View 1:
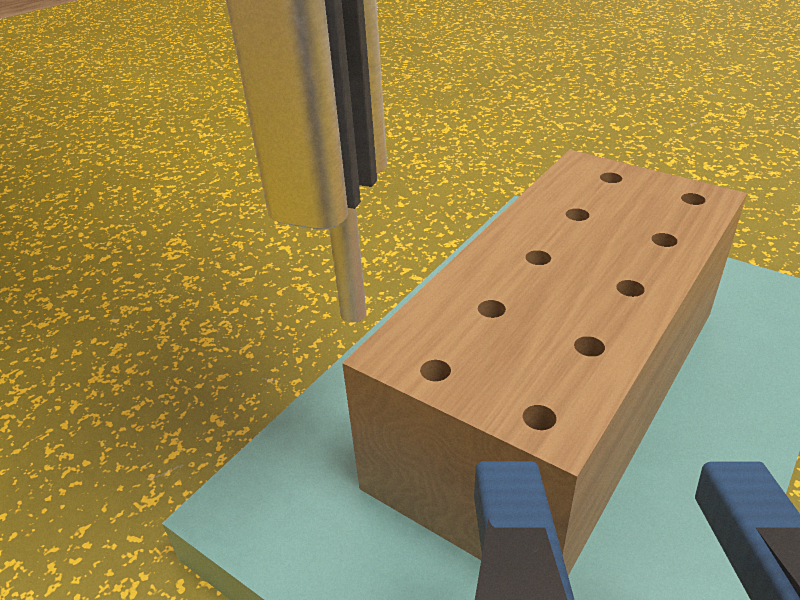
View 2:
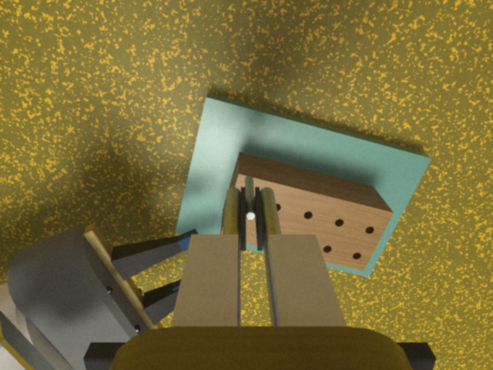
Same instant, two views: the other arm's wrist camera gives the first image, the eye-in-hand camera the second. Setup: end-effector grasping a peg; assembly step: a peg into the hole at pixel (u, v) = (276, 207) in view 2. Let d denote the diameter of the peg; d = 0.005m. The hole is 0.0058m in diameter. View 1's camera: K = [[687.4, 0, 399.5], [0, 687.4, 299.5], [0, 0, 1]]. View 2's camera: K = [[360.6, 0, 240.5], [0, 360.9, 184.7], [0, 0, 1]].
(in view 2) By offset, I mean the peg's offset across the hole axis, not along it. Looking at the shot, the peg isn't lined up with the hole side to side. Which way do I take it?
Right

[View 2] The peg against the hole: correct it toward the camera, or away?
away

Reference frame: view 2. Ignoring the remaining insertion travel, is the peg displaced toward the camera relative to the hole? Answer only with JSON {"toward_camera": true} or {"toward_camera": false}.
{"toward_camera": true}
